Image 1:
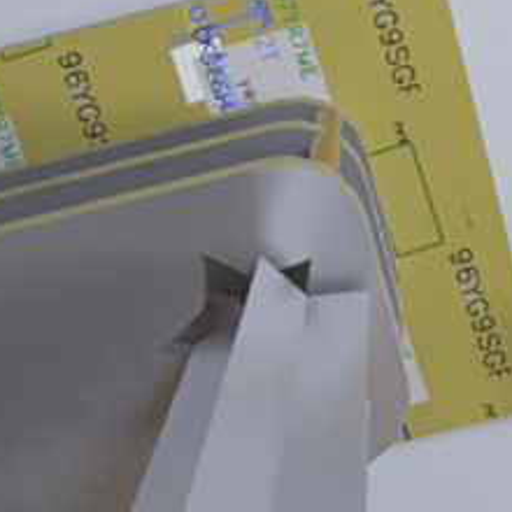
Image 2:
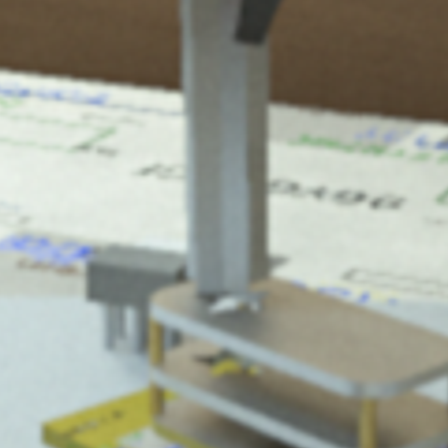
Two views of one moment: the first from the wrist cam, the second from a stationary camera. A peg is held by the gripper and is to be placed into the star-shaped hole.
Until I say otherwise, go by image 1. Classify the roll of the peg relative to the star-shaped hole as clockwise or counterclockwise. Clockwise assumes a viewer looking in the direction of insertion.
Clockwise
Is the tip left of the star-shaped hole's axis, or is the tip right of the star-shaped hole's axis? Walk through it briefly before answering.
Tip at (290, 345), star-shaped hole at (251, 329)
Gap along the axis ≈ 3.5 mm
Pushed straight in, it lands at (292, 335)
Its miss has a component of 41.0 px right
Scale that way ≈ 6.31 px/mm
Offset = 41.0 / 6.31 = 6.5 mm
So: Right
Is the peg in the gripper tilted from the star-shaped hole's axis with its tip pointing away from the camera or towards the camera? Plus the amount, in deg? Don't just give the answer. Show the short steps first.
Tip at (290, 345)
30 mm back along its center line: (273, 442)
If it were straight, that would be at (276, 450)
The difference has a component of 6.8 px towards the camera
At about 7.33 px/mm, that's 6.8 / 7.33 = 0.9 mm
Its back end leans asin(0.9 / 30) = 2° that way, so its tip points away from the camera
So: 2 degrees away
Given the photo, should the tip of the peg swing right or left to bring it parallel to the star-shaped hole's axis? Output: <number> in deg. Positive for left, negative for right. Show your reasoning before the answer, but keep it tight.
Tip at (290, 345)
30 mm back along its center line: (273, 442)
If it were straight, that would be at (276, 450)
The difference has a component of 4.9 px left
At about 7.74 px/mm, that's 4.9 / 7.74 = 0.6 mm
Its back end leans asin(0.6 / 30) = 1° that way, so its tip points right
So: 1
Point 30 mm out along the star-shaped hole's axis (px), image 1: (230, 428)
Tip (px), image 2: (226, 282)
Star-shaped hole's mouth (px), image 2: (233, 298)
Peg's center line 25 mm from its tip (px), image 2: (225, 212)
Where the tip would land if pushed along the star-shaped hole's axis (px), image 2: (226, 292)
